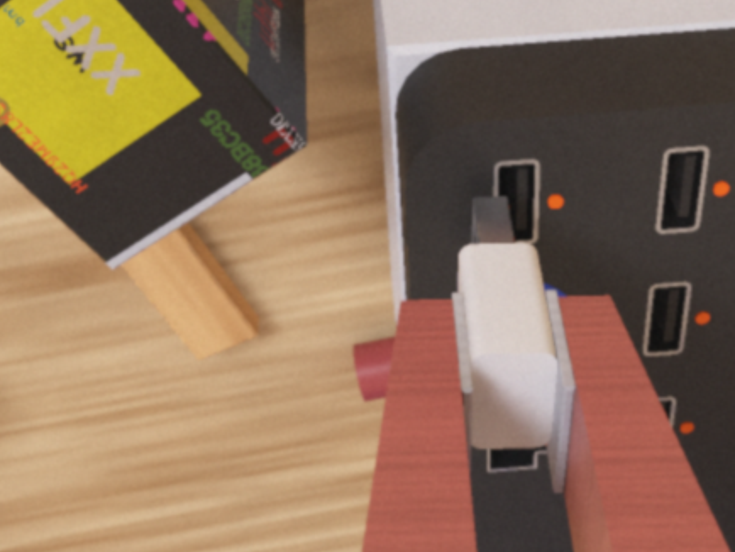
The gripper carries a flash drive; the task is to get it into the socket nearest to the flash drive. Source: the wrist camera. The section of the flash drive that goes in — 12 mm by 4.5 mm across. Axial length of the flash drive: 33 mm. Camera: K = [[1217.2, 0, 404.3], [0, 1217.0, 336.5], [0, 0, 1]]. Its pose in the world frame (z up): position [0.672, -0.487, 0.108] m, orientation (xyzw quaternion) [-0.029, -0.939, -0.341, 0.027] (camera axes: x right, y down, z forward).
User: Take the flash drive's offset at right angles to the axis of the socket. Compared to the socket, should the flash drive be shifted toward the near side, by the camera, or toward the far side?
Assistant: Toward the near side, 2 mm.

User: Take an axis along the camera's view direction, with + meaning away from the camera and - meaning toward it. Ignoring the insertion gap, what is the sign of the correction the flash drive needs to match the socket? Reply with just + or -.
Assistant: -
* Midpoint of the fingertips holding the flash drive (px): [501, 343]
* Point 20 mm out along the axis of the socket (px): [539, 295]
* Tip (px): [488, 234]

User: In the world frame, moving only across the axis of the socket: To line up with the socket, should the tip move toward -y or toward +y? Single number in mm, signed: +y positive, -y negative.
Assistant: -2

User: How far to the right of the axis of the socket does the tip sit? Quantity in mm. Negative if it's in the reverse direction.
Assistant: -5

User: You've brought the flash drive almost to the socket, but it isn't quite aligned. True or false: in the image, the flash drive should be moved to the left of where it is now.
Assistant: False

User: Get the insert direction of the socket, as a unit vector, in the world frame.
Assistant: [0.00, 0.00, -1.00]
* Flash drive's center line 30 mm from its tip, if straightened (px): [520, 385]
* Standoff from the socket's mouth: 3 mm
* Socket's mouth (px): [516, 203]

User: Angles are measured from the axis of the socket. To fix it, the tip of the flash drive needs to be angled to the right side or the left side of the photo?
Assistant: It needs to be angled to the left side.

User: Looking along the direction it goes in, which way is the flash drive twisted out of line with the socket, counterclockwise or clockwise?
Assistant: It's twisted 2° clockwise out of line.

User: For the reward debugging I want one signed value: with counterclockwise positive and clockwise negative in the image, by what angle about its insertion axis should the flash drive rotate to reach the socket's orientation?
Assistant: 2°

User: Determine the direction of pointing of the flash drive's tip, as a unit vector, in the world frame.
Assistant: [-0.05, 0.02, -1.00]

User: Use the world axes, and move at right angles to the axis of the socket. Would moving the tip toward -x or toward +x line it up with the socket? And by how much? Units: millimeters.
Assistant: -x, 4 mm
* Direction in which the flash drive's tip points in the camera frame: [-0.02, -0.63, 0.78]

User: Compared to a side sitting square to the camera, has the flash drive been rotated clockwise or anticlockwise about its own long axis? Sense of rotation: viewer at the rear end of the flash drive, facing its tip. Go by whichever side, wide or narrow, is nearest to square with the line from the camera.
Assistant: Clockwise
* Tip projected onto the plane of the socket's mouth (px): [485, 221]
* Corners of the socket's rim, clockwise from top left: [498, 165], [535, 162], [533, 240], [497, 243]
